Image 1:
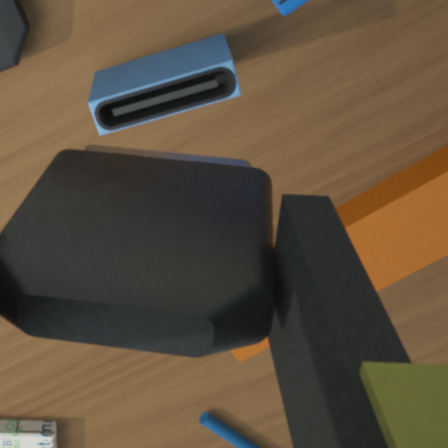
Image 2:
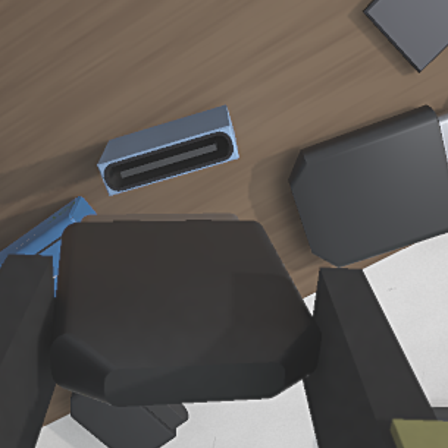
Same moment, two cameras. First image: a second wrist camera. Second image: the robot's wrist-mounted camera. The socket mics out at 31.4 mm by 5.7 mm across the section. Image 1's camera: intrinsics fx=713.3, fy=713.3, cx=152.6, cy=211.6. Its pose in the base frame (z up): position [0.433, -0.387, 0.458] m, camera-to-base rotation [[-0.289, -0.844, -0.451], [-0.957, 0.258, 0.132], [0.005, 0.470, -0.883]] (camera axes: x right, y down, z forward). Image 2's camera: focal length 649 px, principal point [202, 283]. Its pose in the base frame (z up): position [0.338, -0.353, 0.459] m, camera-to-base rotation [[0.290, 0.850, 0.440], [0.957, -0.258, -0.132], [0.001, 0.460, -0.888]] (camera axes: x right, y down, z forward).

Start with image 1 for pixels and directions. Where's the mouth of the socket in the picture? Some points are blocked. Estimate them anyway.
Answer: [164, 99]
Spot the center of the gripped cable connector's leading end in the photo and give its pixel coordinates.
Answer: [166, 165]
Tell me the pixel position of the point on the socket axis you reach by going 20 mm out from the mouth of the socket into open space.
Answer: [166, 131]
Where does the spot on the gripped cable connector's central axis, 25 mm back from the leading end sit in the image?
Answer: [145, 228]
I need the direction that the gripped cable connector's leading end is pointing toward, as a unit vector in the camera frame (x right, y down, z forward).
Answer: [0.14, -0.43, 0.89]
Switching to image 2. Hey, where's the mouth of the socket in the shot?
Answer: [167, 162]
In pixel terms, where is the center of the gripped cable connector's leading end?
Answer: [161, 225]
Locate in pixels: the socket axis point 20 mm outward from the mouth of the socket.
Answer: [163, 188]
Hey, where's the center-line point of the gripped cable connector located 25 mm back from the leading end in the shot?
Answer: [175, 288]
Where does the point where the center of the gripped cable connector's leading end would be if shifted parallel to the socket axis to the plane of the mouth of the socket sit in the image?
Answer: [169, 166]
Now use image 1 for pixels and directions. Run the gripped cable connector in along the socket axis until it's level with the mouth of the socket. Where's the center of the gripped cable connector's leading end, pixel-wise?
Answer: [162, 94]
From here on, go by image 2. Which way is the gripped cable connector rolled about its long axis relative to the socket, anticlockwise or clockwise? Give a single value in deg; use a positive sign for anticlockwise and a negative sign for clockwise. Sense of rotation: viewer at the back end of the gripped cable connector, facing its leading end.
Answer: -20
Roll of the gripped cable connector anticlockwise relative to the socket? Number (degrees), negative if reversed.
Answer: -20
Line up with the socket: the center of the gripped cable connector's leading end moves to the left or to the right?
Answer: Left
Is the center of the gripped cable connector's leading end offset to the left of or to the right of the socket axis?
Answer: Right
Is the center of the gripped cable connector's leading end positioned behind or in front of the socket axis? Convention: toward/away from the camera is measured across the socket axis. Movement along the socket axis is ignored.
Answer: Behind
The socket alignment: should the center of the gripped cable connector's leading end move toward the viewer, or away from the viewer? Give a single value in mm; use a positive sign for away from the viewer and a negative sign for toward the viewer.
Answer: -1.0
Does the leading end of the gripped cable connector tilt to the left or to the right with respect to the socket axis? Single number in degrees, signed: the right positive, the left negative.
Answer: -9
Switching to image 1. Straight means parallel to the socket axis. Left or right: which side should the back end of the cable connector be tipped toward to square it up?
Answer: Right
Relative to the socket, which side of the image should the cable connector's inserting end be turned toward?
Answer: Left
